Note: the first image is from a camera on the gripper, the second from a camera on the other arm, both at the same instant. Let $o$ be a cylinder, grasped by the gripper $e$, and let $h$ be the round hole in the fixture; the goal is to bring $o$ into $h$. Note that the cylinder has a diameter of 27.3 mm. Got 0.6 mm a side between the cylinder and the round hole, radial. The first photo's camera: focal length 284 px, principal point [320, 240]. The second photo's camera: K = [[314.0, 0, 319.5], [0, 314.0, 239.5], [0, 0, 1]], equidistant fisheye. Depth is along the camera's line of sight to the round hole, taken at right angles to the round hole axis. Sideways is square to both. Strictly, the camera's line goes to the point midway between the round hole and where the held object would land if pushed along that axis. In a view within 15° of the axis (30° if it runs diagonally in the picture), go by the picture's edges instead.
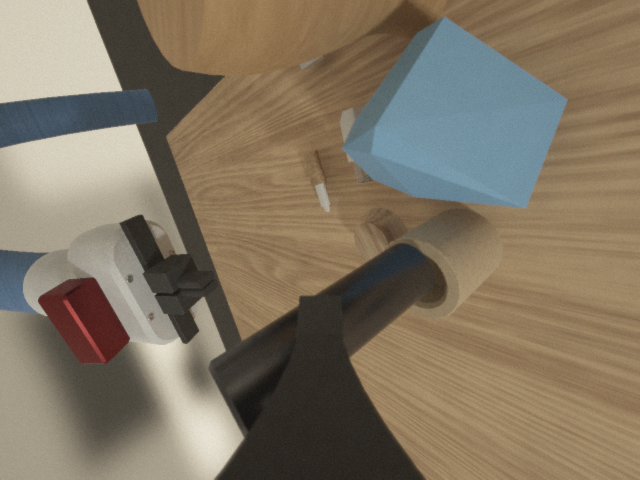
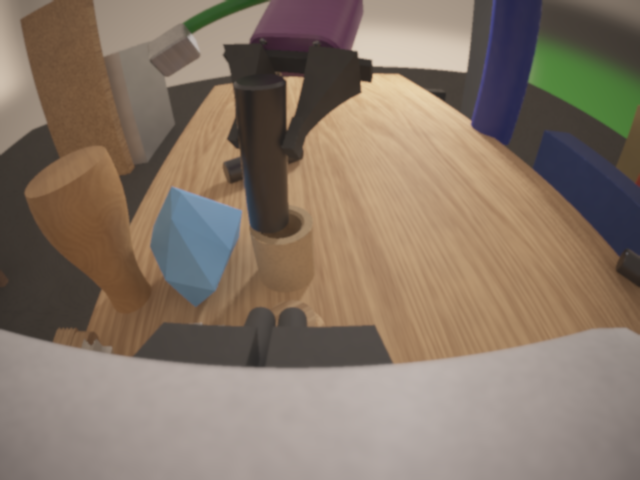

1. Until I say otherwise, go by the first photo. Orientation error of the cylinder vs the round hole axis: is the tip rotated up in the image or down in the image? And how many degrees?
up, 0.2°
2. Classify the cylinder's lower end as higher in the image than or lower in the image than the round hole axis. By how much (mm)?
higher, 6 mm
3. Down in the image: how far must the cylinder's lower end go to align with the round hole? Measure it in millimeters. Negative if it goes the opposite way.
6
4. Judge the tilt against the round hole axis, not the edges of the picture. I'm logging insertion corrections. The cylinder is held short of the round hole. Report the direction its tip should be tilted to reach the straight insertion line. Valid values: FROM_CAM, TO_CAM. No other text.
FROM_CAM
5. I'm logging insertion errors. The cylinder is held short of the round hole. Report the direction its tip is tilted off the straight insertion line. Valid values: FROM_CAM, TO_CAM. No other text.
TO_CAM
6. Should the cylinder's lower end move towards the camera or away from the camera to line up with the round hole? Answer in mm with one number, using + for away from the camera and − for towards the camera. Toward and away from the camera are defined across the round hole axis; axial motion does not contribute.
5
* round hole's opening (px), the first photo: [415, 279]
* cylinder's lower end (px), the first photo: [411, 267]
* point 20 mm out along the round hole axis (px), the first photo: [391, 298]
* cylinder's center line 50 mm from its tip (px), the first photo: [333, 323]
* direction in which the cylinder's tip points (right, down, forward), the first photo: [0.78, -0.40, 0.49]
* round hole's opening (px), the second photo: [280, 223]
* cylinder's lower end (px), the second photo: [269, 221]
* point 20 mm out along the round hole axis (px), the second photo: [277, 198]
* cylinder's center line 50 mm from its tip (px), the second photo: [264, 156]
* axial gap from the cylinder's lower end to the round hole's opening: 2 mm
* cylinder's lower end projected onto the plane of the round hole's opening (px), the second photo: [269, 224]
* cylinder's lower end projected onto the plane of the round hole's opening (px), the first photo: [414, 265]
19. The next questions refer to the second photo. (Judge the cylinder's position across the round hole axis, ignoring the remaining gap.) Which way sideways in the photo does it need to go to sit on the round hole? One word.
right
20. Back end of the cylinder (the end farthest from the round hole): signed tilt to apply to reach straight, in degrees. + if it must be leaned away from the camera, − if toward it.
3.8°
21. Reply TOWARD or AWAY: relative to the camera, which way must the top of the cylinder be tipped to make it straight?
AWAY
